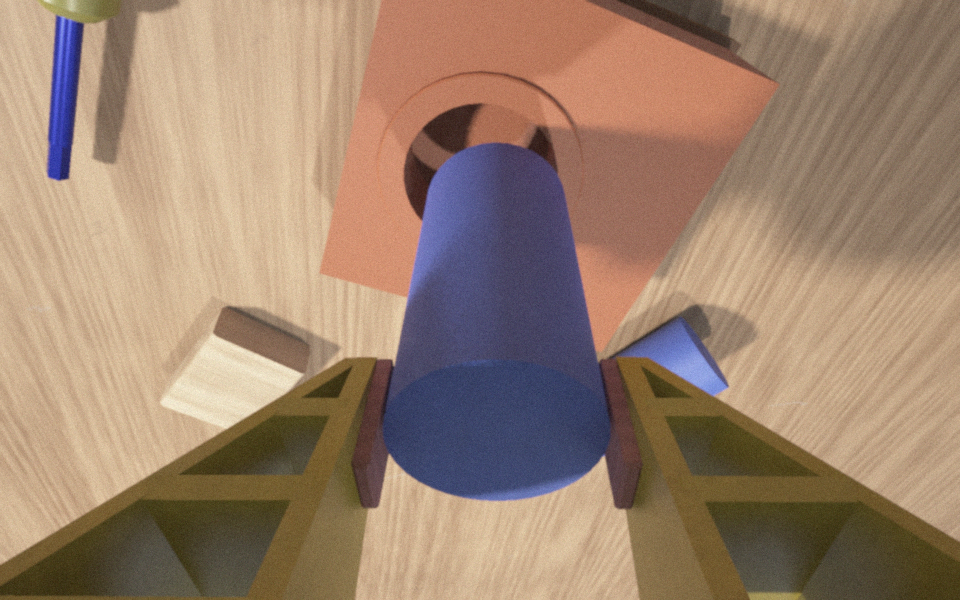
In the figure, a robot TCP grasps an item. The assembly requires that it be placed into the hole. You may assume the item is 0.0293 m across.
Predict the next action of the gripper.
Move the item 3.1 mm left. Then guide it straight in.
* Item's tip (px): [496, 208]
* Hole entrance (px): [480, 180]
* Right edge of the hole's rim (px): [557, 178]
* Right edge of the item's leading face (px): [565, 206]
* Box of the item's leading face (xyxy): [427, 142, 565, 264]
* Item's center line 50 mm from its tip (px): [496, 387]
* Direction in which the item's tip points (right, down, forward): [0.01, -0.63, 0.78]
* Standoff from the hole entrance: 9.8 mm
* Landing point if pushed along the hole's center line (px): [495, 187]
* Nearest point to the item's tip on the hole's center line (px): [481, 201]
